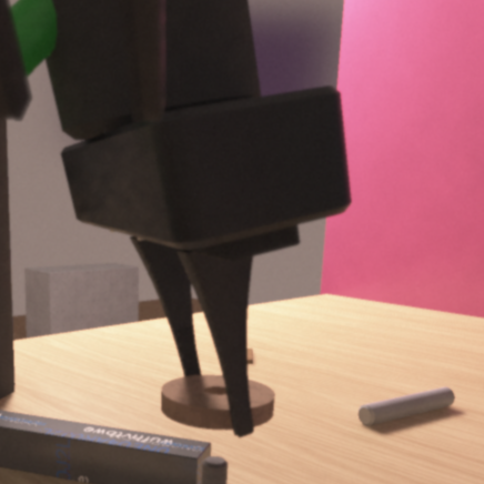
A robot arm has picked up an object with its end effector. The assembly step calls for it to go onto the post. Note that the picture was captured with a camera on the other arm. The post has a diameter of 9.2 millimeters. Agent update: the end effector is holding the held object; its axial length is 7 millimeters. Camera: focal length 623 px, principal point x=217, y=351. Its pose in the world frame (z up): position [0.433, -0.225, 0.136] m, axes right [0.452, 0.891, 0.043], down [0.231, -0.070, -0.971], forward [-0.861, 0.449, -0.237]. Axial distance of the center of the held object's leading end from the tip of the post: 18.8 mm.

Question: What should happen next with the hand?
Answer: It's lined up and straight, so push it straight on.

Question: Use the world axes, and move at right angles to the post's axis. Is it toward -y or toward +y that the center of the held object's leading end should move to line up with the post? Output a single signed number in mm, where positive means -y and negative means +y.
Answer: -0.2

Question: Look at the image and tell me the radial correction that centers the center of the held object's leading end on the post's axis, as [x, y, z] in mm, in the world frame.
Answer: [-0.1, 0.2, 0.0]
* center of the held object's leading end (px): x=217, y=410
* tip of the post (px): x=215, y=459
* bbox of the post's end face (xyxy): [205, 455, 224, 463]
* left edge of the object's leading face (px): x=160, y=407
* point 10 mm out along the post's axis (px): x=216, y=433
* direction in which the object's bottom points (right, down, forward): [-0.05, 0.97, 0.24]
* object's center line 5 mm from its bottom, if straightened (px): x=217, y=396
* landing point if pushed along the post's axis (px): x=214, y=460
